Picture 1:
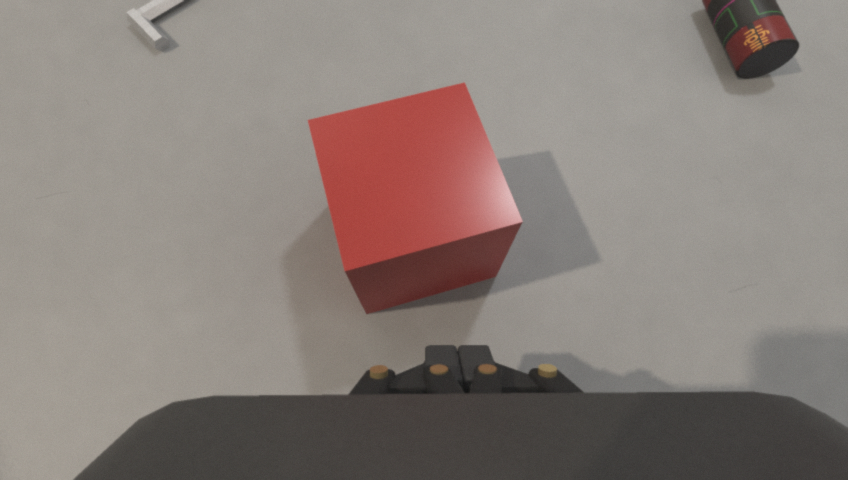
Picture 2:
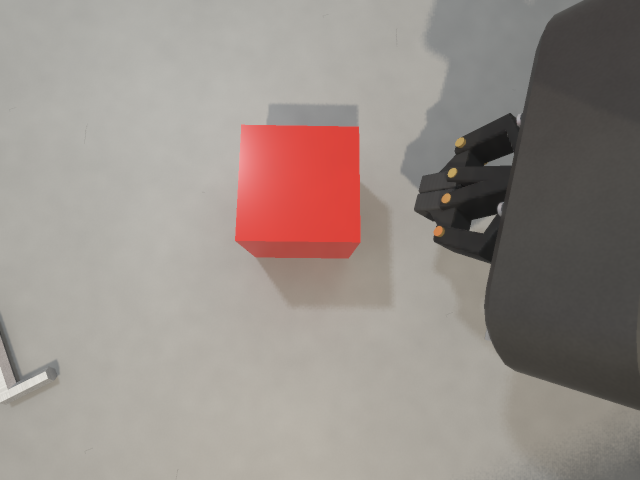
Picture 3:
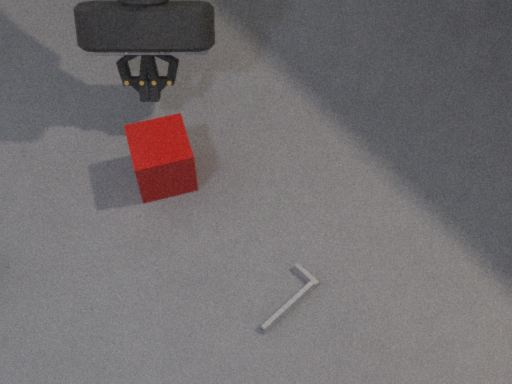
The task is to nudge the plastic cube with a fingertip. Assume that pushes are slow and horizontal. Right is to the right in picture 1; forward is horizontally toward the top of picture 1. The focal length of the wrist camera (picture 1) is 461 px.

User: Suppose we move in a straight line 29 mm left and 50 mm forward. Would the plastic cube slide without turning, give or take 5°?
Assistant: No.
